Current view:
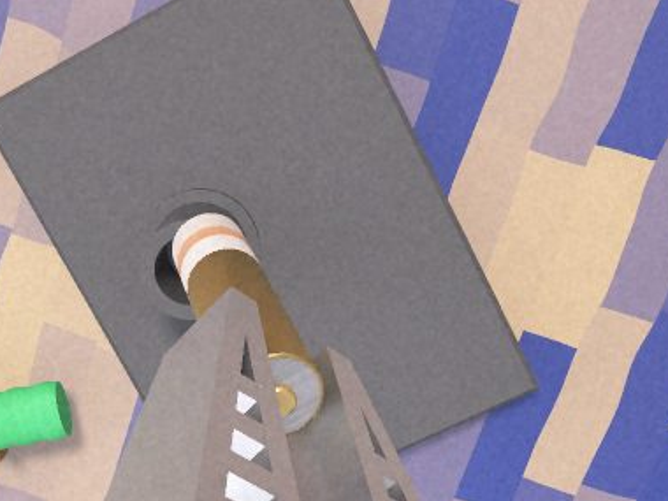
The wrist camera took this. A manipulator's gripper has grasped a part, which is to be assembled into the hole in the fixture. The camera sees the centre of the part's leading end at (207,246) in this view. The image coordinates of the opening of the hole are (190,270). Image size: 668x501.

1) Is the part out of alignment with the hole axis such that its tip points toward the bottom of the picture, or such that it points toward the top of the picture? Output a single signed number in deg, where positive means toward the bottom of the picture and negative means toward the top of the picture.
-10
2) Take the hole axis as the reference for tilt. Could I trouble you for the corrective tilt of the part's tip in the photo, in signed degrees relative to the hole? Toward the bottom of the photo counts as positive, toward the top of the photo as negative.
+10°
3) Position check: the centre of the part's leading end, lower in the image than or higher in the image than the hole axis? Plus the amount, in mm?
Higher, 5.3 mm
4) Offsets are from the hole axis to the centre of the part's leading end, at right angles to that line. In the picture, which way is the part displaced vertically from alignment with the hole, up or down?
Up
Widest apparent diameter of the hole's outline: 72 px
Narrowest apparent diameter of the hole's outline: 69 px
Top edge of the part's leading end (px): (208,213)
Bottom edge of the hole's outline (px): (190,305)
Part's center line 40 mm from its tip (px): (270,379)
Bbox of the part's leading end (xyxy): [173, 213, 242, 278]
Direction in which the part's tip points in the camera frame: [-0.18, -0.41, 0.89]
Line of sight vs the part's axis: 24°
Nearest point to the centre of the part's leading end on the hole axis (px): (184,282)
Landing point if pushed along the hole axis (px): (212,236)
